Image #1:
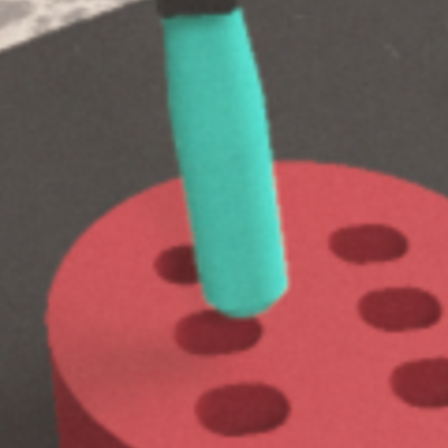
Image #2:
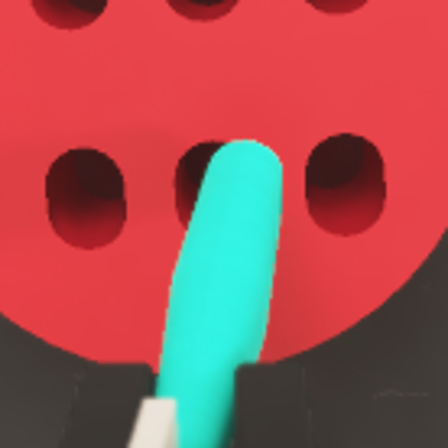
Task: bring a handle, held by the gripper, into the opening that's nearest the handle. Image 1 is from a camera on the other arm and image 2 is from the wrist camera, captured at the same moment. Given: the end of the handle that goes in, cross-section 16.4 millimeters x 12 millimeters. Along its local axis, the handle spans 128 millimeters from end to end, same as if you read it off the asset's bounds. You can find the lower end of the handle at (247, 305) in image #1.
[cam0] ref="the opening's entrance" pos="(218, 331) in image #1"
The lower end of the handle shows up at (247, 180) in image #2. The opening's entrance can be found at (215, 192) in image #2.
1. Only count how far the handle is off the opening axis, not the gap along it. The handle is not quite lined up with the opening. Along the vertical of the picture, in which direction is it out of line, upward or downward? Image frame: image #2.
Upward
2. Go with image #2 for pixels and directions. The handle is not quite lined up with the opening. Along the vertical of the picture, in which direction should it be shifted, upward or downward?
Downward
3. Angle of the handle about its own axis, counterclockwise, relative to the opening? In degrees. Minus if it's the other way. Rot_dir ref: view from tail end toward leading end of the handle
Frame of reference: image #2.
-3
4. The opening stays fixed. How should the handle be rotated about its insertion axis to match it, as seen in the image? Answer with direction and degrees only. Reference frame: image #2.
counterclockwise 3 degrees
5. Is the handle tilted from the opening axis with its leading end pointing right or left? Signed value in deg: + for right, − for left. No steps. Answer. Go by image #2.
5
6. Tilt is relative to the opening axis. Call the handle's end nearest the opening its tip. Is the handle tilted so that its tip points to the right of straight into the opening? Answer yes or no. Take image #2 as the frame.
yes
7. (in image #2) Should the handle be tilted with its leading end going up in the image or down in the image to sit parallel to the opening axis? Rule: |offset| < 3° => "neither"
Down
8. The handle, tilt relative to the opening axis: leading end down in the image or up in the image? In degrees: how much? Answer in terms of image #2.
Up, 8°
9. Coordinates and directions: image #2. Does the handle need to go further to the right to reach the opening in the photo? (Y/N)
N
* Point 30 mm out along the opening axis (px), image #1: (219, 211)
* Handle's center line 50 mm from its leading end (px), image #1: (211, 73)
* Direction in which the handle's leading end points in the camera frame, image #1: [0.16, 0.71, 0.68]
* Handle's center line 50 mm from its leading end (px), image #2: (213, 330)
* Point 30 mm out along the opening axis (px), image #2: (211, 242)
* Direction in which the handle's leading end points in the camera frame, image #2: [0.09, -0.34, 0.94]
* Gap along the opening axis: 10.9 mm
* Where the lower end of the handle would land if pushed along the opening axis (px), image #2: (246, 165)
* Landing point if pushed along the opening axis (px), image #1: (246, 347)
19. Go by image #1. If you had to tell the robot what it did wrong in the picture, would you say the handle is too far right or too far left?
I'd say it's too far right.
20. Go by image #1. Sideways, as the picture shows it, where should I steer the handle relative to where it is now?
Further left
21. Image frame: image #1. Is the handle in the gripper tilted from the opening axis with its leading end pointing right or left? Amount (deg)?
Right, 9°
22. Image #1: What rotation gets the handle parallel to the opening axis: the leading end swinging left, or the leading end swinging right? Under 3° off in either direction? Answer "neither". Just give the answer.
Left
